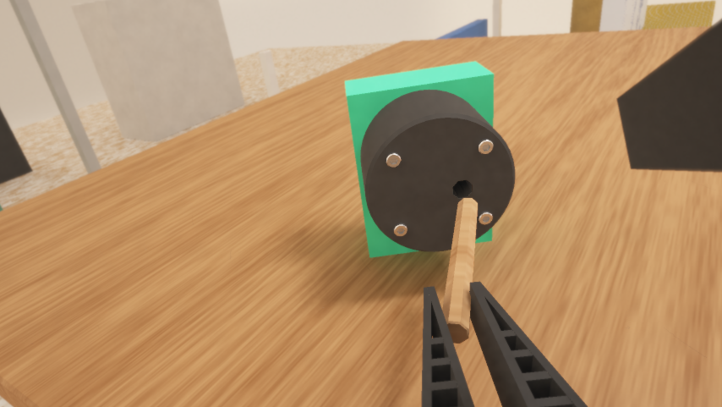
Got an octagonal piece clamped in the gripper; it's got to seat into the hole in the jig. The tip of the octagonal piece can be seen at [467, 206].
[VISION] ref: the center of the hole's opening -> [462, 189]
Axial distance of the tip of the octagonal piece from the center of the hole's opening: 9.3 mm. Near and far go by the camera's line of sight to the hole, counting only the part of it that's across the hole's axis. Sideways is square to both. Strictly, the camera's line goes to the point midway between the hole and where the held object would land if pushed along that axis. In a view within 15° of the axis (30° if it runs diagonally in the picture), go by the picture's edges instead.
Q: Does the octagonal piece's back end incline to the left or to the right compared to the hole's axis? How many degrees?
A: 14.4° left
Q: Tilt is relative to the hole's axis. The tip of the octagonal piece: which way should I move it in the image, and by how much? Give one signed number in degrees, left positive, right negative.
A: 14.4°
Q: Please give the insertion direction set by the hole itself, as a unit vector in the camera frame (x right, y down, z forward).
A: [-0.04, -0.50, 0.86]
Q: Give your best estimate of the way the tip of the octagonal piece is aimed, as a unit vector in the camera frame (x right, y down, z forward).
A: [0.25, -0.50, 0.83]
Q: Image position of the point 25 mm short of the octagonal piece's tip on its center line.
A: [464, 233]
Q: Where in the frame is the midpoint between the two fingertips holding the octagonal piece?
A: [451, 300]
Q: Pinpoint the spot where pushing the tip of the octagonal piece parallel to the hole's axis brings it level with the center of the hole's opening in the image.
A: [462, 197]
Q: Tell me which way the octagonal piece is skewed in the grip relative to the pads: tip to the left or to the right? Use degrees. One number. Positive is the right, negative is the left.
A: +16.5
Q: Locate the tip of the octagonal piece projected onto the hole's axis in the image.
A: [467, 198]
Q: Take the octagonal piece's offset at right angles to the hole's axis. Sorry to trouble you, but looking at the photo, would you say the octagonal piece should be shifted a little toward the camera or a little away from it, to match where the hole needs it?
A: toward
